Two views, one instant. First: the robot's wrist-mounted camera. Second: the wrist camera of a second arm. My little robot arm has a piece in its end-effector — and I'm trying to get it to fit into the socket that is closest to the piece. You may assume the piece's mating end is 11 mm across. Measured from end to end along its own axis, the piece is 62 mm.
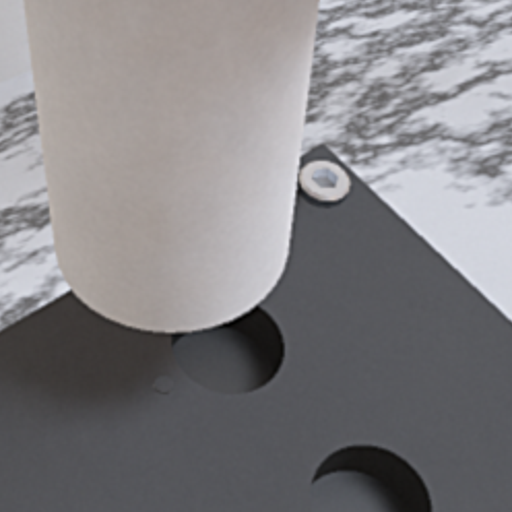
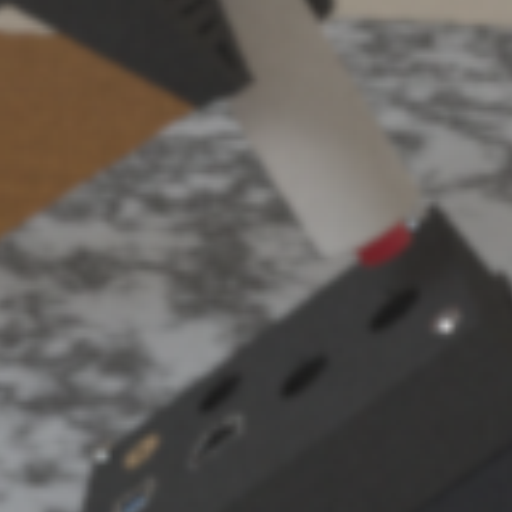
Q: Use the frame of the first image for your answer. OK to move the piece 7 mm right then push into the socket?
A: No. Tilt the piece's back end 7° right and 3° closer to the camera, pivoting on its tip. Then make that move, and push it straight in.
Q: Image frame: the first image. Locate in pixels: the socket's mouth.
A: (228, 343)
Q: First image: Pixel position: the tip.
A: (171, 281)
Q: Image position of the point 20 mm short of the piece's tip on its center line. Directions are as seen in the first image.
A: (171, 139)
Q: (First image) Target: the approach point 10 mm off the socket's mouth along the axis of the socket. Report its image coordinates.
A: (243, 293)
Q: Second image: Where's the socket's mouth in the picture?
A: (394, 309)
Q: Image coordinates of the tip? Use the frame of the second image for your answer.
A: (386, 250)
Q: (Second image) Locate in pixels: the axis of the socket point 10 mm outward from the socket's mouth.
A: (362, 272)
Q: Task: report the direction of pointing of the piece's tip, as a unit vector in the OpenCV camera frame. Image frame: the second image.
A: [0.53, 0.81, 0.26]
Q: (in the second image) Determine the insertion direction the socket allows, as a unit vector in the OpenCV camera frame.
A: [0.63, 0.73, 0.26]
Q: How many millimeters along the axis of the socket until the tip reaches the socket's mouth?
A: 9 mm
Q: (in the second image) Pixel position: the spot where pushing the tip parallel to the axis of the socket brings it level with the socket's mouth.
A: (414, 284)
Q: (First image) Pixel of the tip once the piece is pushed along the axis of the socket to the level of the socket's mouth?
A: (162, 328)
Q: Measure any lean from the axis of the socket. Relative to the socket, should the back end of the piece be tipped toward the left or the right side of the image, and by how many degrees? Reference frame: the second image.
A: Toward the left side, 8 degrees
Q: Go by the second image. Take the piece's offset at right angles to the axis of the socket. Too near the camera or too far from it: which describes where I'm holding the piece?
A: Too far from it.
